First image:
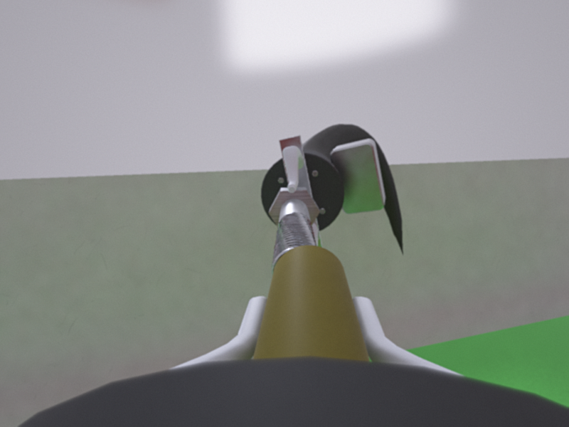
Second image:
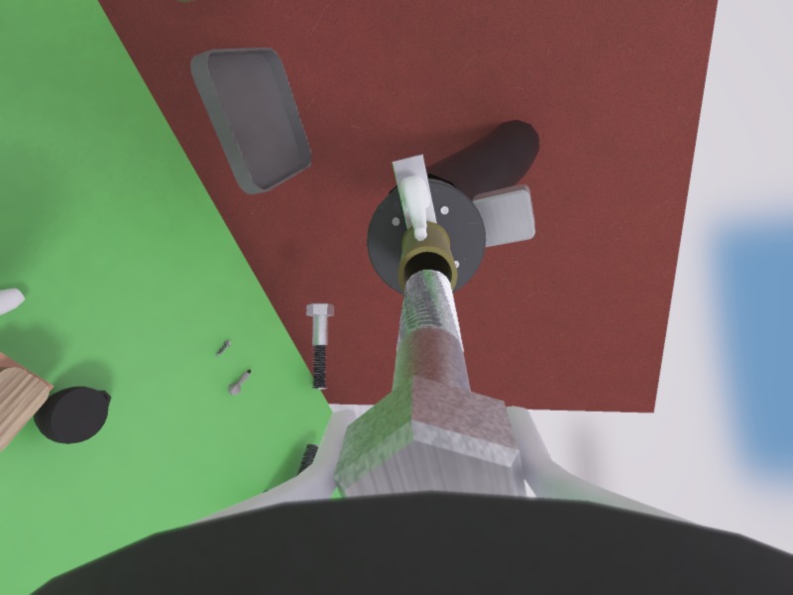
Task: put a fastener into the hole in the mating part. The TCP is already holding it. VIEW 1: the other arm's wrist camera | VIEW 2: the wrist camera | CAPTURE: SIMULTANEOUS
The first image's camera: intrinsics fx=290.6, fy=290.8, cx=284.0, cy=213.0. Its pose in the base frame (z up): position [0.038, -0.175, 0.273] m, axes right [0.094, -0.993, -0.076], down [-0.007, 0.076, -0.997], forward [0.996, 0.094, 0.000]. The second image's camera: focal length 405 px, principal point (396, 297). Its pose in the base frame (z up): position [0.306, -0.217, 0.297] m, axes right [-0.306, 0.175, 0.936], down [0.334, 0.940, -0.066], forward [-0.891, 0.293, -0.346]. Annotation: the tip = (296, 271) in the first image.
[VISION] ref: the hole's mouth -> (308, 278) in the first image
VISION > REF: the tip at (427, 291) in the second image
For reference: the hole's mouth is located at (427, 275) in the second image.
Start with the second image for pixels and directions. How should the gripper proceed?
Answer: Swing the fastener's rear end 3 deg toward the viewer, pivoting on its tip. Shift the fastener 4.7 mm toward the viewer. Then guide it straight in.
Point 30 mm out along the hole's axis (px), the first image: (308, 247)
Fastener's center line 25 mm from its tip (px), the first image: (295, 248)
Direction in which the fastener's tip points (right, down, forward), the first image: [-0.02, 0.24, -0.97]
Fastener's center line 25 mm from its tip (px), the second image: (428, 314)
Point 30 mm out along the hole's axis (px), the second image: (428, 296)
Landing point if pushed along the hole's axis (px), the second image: (427, 286)
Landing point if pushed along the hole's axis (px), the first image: (296, 281)

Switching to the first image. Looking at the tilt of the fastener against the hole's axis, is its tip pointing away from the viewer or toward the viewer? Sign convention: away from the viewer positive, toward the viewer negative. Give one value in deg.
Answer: -1

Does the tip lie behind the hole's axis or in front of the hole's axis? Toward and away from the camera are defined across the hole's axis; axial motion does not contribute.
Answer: Behind

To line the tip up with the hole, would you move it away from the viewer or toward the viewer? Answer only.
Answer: Toward
